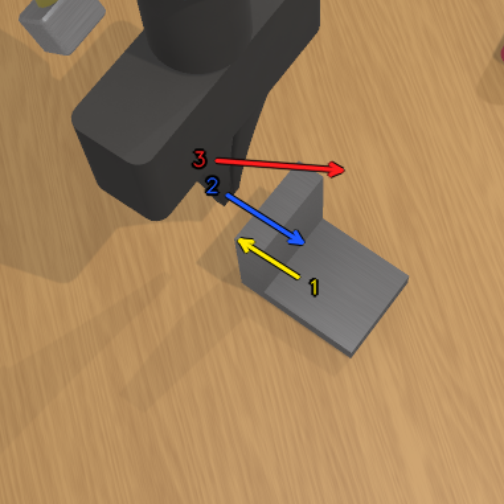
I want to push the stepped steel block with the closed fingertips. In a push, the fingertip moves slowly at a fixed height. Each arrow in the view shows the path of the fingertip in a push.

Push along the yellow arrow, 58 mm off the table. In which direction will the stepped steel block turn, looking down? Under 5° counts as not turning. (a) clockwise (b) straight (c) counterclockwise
a
